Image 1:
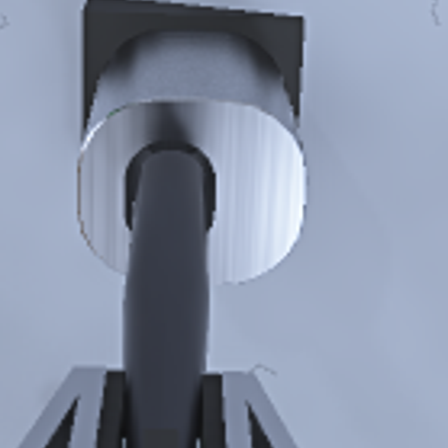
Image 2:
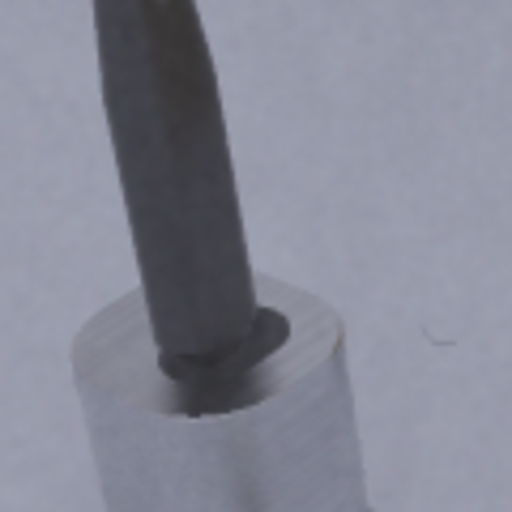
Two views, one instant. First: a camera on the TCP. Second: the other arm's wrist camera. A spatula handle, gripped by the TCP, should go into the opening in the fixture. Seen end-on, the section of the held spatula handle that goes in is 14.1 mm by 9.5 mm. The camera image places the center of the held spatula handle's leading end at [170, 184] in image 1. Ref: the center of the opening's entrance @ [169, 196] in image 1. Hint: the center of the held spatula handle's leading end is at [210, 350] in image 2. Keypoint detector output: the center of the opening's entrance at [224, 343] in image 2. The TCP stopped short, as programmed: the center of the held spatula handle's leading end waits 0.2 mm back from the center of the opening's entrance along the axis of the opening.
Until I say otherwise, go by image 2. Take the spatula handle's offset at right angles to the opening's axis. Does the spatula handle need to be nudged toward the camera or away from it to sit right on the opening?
Away from it

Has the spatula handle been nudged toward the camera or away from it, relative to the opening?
Toward it

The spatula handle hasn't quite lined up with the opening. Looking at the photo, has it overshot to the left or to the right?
It has overshot to the left.

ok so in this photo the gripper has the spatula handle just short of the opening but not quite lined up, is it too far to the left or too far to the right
too far to the left
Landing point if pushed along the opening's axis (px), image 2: [211, 351]
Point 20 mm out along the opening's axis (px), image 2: [197, 203]
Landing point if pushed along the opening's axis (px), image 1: [170, 183]
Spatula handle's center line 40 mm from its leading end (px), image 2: [153, 57]
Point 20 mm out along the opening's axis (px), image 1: [167, 264]

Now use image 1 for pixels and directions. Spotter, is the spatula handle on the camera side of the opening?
Yes

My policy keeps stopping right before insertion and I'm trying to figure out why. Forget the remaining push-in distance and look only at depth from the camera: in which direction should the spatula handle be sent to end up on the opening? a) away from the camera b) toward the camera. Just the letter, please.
a
